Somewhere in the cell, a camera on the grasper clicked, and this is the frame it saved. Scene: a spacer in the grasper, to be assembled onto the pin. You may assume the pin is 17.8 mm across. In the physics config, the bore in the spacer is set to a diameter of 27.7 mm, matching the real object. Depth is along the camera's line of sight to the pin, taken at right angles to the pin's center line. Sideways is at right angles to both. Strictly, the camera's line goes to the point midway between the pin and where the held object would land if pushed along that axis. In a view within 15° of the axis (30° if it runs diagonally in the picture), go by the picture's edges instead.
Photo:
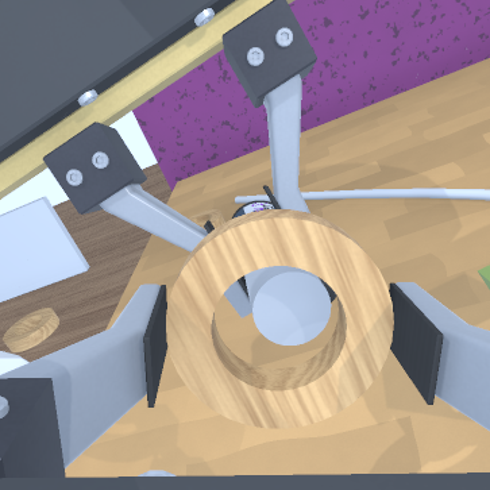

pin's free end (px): [291, 309]
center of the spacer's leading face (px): [276, 313]
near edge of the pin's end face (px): [279, 274]
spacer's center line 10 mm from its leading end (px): [278, 330]
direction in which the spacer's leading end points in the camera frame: [0.03, -0.34, 0.94]
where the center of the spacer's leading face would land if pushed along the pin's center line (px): [275, 310]

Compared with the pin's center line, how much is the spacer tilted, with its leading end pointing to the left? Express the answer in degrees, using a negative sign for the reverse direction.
-3
